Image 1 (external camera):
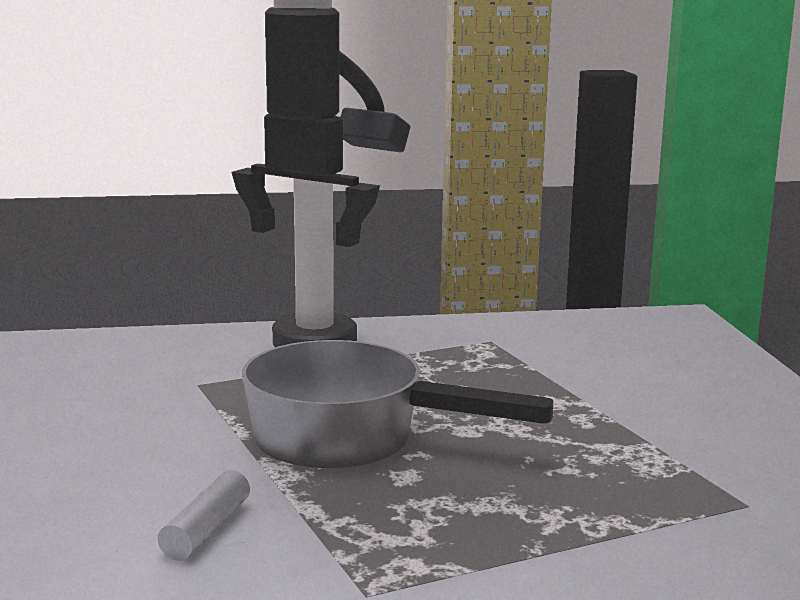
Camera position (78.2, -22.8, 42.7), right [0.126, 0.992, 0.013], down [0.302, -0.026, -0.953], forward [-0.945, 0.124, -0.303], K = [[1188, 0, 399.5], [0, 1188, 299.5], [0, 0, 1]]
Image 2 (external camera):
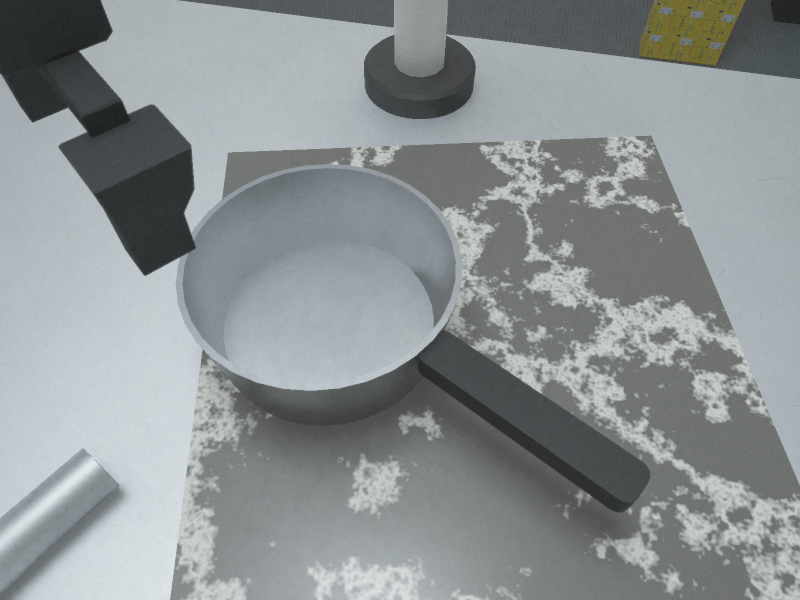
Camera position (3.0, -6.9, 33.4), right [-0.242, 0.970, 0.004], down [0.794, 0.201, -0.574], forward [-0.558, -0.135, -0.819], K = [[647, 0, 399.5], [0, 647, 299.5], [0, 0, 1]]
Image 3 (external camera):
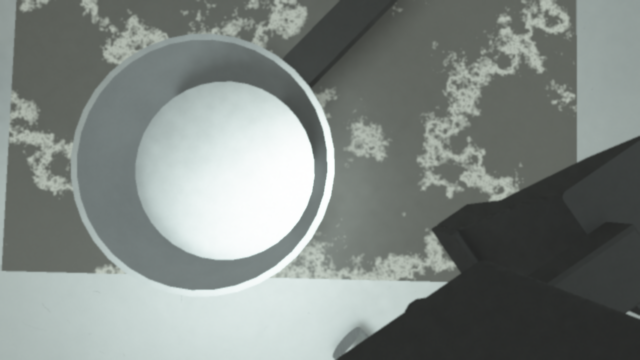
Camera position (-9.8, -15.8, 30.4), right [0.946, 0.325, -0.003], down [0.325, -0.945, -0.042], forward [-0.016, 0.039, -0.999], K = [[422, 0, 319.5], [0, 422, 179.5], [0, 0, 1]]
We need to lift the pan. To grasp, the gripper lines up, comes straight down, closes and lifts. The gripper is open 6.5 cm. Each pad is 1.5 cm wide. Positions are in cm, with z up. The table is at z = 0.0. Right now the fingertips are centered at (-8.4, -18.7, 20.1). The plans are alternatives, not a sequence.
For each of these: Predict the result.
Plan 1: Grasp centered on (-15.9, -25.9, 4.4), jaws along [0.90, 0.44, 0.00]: The fingers miss it, and close on air.
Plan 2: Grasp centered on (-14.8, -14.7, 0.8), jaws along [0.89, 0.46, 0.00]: A finger hits the pan on the way in.
